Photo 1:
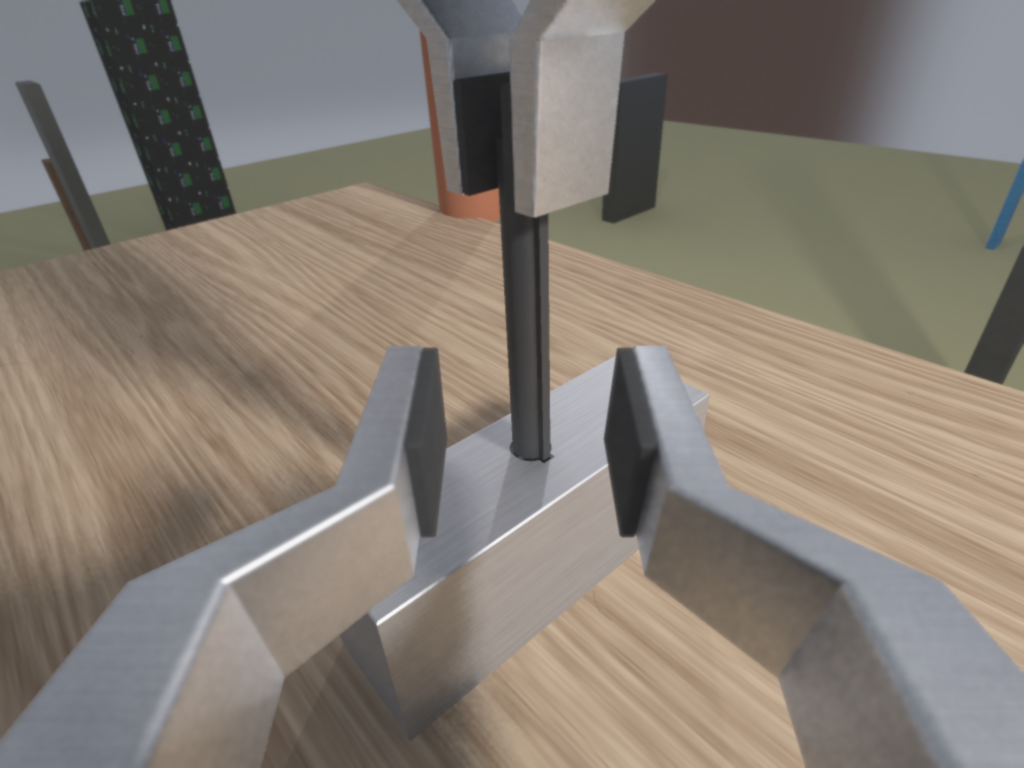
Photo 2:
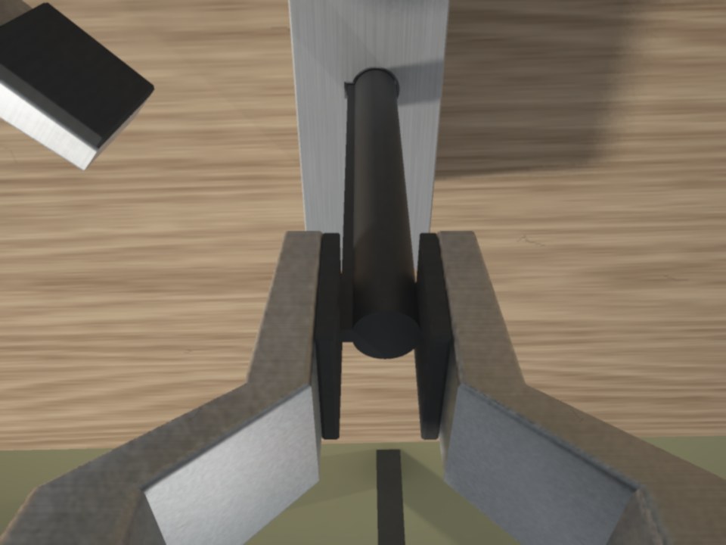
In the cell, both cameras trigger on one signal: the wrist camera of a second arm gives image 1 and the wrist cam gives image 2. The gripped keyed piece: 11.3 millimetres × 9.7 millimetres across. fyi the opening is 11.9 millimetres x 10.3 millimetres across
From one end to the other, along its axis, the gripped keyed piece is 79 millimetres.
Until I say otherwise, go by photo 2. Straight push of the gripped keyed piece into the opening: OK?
Yes. It's lined up and straight, so guide it straight in.
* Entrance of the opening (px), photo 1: (530, 447)
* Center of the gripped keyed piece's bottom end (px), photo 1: (530, 446)
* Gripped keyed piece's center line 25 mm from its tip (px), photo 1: (528, 368)
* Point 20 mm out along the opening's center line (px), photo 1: (528, 385)
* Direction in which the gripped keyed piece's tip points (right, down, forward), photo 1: [0.04, 0.83, 0.55]
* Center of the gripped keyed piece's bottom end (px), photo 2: (375, 90)
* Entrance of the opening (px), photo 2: (375, 90)
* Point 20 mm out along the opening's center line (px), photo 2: (376, 131)
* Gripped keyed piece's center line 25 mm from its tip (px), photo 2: (377, 143)
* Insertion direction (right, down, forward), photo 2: [0.00, -0.65, 0.76]
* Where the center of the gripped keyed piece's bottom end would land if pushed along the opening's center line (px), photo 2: (375, 90)
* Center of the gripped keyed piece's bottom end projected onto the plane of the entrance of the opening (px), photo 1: (530, 447)
